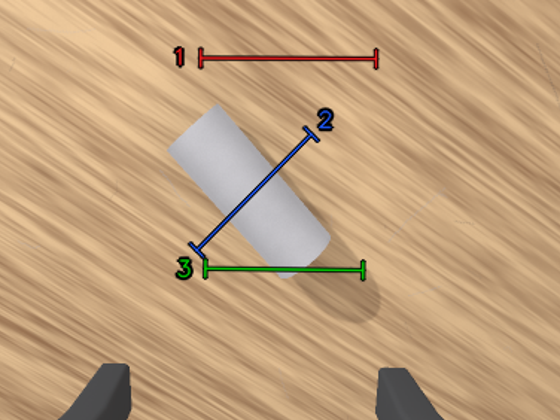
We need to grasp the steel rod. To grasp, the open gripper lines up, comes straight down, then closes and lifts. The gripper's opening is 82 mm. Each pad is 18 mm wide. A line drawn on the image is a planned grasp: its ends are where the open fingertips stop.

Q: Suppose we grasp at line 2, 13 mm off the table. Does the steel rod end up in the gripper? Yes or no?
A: Yes
